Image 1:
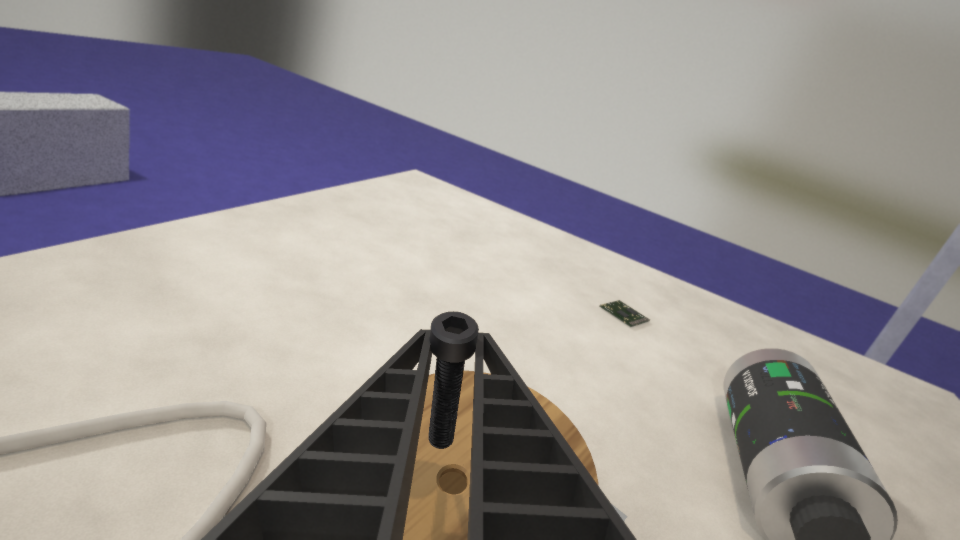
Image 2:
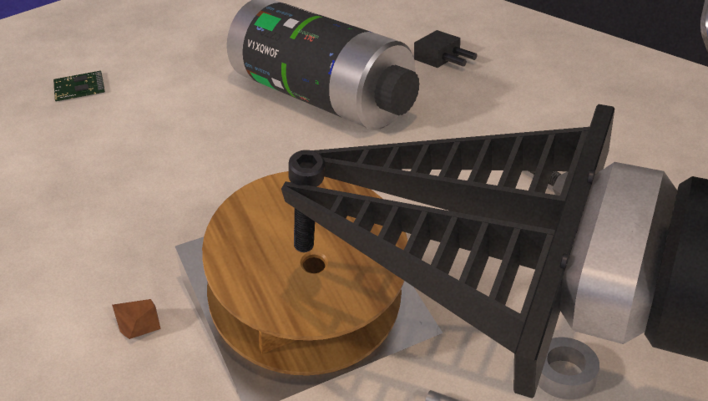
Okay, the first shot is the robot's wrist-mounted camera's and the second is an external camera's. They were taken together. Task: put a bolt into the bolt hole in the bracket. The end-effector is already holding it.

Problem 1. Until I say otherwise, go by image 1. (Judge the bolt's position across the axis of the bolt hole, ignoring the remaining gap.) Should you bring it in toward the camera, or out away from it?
In toward the camera
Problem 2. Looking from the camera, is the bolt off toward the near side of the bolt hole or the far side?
Far side
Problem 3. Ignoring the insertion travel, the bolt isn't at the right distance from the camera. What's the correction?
Bring it closer to the camera.
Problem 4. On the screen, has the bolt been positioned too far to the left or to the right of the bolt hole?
It has been positioned too far to the left.
